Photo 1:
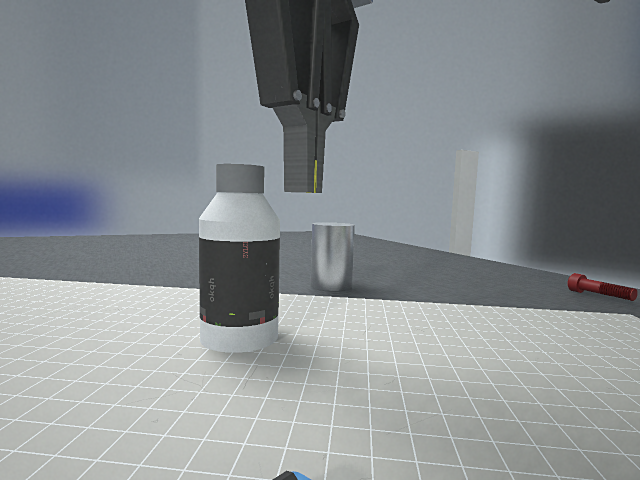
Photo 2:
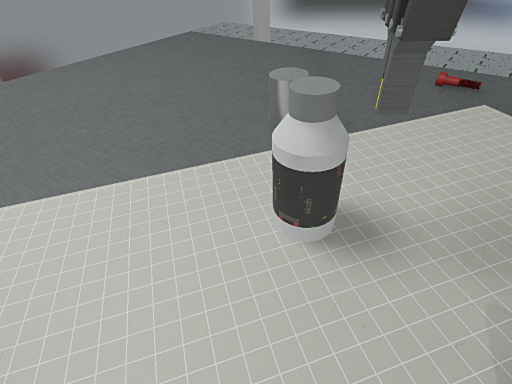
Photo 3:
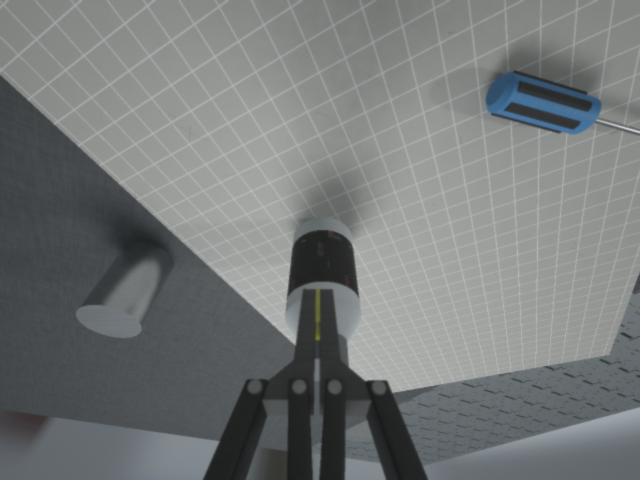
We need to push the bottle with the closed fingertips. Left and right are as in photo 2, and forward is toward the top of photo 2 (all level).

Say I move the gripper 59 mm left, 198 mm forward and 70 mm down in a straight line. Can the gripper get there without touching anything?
No
